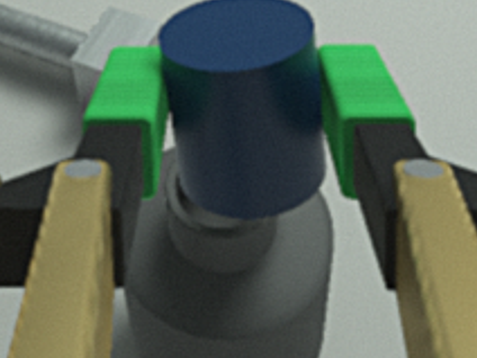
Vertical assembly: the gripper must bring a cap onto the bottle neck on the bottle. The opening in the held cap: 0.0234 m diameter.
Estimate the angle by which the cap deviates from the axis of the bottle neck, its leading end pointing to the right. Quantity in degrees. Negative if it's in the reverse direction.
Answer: 5

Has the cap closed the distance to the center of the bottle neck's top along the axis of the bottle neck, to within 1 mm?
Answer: No

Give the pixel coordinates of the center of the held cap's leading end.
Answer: (252, 169)

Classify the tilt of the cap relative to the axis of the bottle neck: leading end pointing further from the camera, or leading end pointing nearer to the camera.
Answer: Nearer

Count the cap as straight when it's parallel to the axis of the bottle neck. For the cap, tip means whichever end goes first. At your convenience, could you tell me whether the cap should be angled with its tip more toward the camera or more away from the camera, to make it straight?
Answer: Away

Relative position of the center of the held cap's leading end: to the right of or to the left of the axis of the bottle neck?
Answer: Right

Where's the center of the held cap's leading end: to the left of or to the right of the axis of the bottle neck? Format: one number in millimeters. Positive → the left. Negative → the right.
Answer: -5.9

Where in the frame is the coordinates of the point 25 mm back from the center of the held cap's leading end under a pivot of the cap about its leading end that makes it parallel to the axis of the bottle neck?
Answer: (252, 80)

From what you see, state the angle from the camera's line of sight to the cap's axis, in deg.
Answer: 52°

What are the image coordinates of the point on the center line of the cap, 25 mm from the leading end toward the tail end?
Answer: (237, 47)

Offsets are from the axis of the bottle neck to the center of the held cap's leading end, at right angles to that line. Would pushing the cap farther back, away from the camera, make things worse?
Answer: No

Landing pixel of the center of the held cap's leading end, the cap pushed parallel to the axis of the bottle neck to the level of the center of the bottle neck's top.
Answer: (252, 219)

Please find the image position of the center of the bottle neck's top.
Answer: (221, 184)

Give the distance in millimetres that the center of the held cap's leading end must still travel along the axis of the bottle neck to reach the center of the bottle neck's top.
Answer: 17.1 mm
